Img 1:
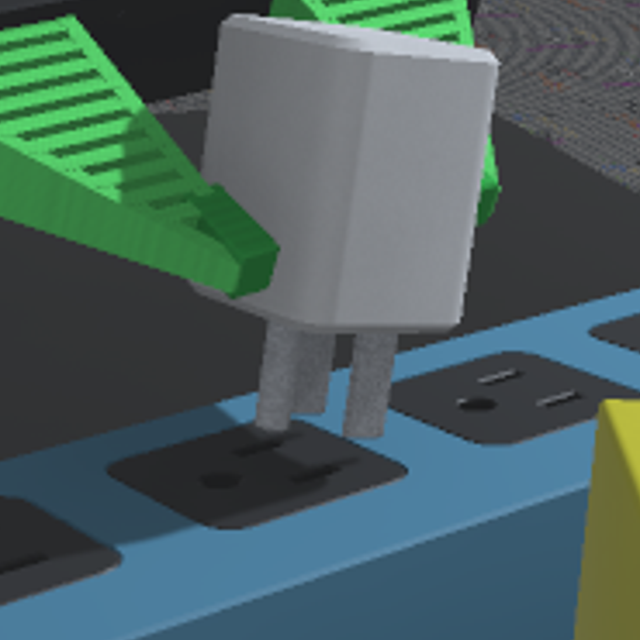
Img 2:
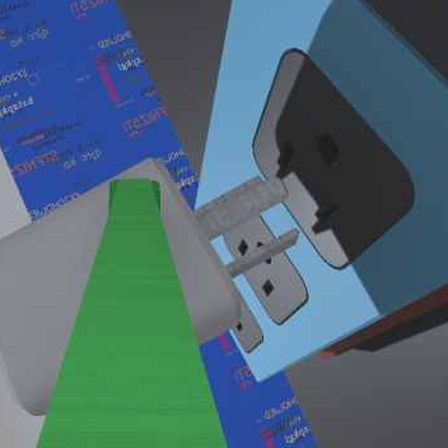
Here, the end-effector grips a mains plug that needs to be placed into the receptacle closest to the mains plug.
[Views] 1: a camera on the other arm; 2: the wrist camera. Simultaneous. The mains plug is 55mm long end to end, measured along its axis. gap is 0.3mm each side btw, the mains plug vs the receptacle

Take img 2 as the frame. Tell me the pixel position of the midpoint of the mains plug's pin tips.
(280, 198)
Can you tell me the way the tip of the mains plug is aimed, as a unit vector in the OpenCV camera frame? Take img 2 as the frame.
[0.88, -0.48, -0.02]
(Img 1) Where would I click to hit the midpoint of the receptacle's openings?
(255, 469)
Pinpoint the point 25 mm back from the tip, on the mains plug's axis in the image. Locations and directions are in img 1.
(329, 250)
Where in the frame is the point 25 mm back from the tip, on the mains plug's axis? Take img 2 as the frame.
(163, 262)
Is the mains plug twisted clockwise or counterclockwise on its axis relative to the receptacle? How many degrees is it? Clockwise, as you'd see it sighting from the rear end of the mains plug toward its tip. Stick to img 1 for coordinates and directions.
0 degrees
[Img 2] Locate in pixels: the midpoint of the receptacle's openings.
(314, 168)
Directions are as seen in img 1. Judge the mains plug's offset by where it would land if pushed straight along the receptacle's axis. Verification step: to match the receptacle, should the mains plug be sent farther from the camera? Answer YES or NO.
NO
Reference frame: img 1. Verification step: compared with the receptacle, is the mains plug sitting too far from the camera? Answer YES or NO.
YES
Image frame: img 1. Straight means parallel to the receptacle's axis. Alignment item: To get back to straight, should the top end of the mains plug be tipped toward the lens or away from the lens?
The top end should be tipped 7° toward the lens.
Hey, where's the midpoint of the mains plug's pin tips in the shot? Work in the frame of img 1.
(304, 427)
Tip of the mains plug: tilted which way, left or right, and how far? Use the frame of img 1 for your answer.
9° to the left
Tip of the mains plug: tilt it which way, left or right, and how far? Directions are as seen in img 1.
9° to the right
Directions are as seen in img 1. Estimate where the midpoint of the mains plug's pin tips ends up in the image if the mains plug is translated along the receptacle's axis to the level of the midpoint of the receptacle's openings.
(304, 456)
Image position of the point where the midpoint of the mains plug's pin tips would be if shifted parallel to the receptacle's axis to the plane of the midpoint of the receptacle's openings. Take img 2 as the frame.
(299, 190)
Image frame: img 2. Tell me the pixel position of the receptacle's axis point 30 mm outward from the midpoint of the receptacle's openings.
(158, 238)
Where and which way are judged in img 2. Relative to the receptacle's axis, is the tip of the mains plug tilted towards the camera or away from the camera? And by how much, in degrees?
11 degrees towards
